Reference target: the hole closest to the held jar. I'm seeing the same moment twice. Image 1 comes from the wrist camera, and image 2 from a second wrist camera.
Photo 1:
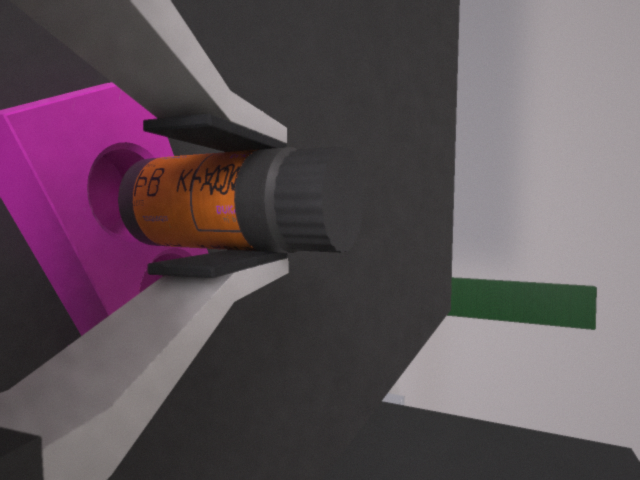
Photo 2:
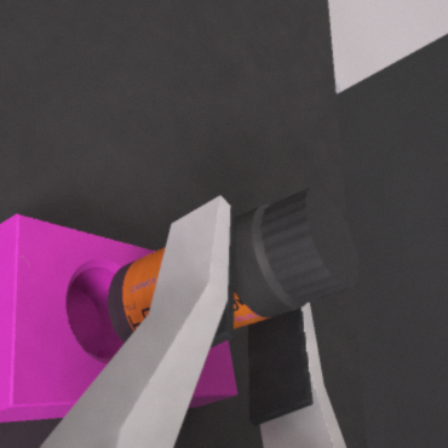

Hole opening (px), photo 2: (109, 309)
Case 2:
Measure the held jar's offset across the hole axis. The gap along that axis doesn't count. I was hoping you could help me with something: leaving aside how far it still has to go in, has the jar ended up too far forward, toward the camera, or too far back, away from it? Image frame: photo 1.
forward
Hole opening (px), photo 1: (132, 192)
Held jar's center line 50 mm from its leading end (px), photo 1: (291, 200)
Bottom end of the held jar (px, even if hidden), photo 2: (138, 308)
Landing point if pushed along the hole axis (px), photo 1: (129, 202)
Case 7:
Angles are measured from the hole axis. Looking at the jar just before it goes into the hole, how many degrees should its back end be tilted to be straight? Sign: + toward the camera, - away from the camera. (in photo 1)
-3°
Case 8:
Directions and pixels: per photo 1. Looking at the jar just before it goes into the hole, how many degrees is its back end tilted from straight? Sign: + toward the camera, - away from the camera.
+3°
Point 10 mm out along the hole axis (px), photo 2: (133, 298)
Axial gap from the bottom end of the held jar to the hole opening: 9.4 mm
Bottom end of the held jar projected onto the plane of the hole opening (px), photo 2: (115, 318)
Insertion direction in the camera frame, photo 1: [-0.92, -0.03, 0.40]
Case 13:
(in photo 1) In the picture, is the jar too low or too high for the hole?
It's too low in the picture.
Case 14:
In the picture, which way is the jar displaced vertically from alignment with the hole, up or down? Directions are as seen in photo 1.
Down
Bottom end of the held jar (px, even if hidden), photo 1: (151, 202)
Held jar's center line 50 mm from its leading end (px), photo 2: (280, 255)
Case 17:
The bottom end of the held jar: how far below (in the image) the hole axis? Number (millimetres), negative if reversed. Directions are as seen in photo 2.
3.2
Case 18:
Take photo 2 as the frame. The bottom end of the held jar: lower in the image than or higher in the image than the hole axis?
Lower
